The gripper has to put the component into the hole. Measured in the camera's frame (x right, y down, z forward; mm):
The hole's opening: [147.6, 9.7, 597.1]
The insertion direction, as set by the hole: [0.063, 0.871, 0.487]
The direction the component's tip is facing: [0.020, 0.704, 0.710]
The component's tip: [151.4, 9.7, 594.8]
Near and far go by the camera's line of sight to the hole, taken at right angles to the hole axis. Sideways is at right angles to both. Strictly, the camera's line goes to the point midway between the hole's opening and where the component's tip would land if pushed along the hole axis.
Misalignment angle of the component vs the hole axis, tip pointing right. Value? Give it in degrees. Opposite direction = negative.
-6.1
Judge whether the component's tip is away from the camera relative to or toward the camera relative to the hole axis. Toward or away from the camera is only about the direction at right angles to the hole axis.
Toward
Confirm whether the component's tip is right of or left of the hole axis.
Right
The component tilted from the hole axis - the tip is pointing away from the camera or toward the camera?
Away
